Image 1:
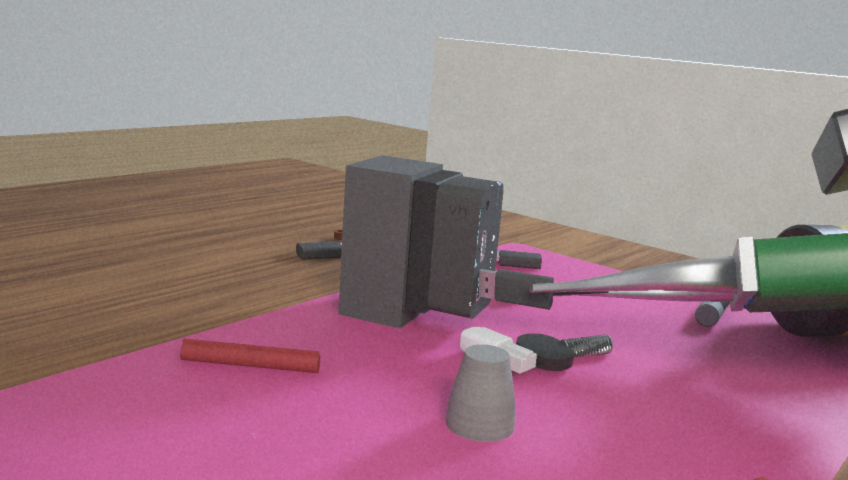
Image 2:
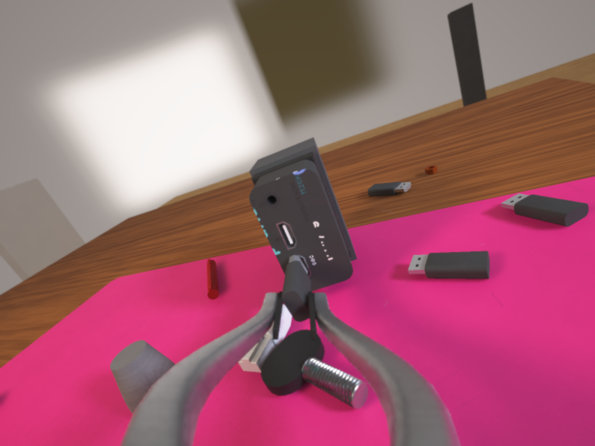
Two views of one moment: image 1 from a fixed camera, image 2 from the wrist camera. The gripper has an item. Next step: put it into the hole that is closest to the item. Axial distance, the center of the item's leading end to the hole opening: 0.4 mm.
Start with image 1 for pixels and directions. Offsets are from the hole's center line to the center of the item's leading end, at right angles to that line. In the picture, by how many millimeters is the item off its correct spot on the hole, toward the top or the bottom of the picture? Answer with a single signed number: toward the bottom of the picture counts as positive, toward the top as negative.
-2 mm

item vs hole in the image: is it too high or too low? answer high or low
high

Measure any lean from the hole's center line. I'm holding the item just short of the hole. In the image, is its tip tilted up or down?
Down

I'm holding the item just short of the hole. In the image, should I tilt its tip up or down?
Up

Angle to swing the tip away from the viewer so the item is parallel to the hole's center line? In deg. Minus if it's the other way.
-1

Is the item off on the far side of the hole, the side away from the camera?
No

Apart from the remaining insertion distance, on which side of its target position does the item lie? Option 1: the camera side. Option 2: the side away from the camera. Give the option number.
1
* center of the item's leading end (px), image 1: (480,281)
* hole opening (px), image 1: (479,285)
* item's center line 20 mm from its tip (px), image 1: (518,288)
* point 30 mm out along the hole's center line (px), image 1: (536,296)
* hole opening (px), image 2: (302,267)
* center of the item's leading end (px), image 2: (299,265)
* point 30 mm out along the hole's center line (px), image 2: (301,301)
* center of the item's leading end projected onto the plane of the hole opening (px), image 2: (299,264)
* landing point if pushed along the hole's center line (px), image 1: (479,281)
